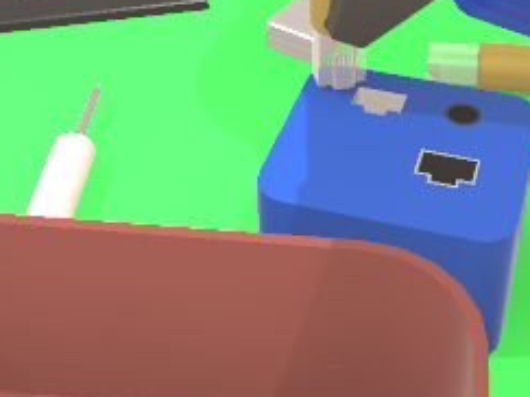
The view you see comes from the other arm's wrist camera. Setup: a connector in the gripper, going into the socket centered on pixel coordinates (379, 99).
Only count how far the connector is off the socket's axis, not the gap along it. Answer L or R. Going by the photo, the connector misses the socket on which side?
L
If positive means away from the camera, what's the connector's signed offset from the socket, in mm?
+7 mm
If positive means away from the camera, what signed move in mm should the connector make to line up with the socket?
-7 mm
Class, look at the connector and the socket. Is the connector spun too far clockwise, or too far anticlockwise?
anticlockwise
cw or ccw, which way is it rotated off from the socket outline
ccw
